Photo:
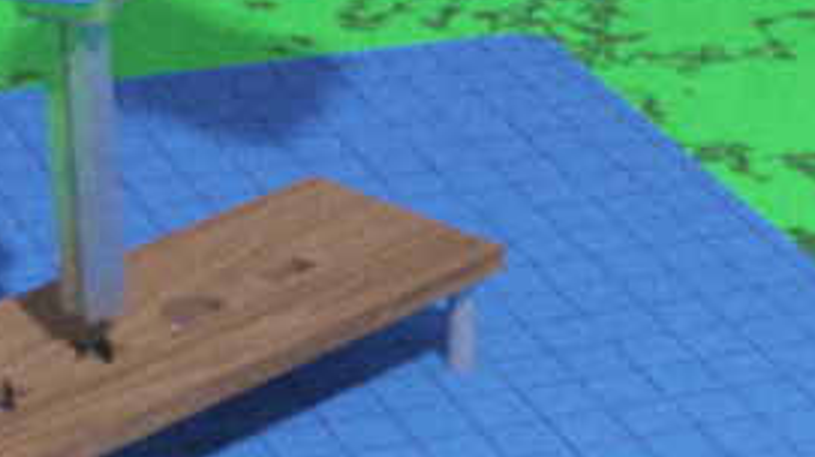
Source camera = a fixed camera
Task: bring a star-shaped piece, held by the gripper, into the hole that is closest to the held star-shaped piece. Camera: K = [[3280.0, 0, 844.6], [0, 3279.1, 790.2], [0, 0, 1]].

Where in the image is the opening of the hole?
(97, 350)
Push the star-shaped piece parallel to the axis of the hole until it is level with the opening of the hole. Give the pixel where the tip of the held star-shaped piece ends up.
(100, 352)
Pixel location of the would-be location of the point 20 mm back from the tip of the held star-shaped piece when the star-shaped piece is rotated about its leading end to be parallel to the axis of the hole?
(91, 192)
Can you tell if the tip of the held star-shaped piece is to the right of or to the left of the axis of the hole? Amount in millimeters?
1 mm right
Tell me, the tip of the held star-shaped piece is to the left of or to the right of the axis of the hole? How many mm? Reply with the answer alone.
1 mm right
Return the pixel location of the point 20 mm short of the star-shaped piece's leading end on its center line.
(89, 192)
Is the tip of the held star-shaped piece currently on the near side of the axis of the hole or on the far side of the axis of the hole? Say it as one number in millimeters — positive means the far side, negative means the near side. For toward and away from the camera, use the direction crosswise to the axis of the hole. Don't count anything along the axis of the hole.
-1
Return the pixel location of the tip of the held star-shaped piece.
(97, 309)
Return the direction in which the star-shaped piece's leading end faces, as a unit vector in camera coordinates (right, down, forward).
[-0.06, 0.83, 0.55]
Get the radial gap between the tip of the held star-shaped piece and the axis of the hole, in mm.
1
